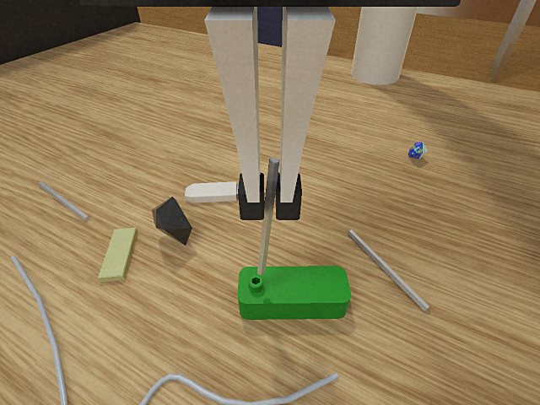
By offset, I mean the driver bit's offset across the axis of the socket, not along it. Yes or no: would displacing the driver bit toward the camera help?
No
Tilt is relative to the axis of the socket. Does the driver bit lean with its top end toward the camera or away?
away
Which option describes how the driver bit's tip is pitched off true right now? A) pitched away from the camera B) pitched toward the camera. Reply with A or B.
B
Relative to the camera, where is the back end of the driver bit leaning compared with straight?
Away from the camera
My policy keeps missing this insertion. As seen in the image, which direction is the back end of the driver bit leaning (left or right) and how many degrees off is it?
Right, 5.3 degrees
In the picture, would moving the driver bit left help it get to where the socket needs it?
Yes
